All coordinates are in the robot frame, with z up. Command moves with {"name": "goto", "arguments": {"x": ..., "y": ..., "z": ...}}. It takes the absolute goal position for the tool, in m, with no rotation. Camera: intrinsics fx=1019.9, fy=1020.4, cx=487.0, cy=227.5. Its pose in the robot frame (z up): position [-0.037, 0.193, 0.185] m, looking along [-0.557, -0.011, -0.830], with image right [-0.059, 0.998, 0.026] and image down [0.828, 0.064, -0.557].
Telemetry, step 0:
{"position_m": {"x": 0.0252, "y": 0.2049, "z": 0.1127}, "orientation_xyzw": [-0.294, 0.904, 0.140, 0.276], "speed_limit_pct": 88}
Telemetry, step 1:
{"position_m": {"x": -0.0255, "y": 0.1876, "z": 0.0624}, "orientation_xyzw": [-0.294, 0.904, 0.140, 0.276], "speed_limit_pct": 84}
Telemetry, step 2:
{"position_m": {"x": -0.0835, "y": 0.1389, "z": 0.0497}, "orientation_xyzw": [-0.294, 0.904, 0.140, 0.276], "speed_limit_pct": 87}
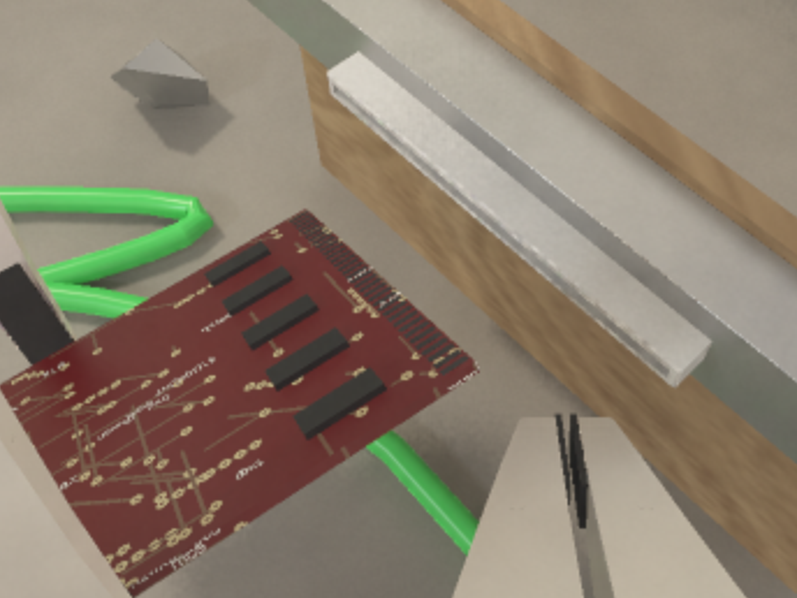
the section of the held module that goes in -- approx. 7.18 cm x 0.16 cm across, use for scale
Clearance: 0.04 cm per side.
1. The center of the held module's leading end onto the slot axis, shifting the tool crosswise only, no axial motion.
{"name": "goto", "arguments": {"x": -0.0807, "y": 0.1420, "z": 0.0494}}
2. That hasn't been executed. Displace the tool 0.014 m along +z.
{"name": "goto", "arguments": {"x": -0.0835, "y": 0.1389, "z": 0.0637}}
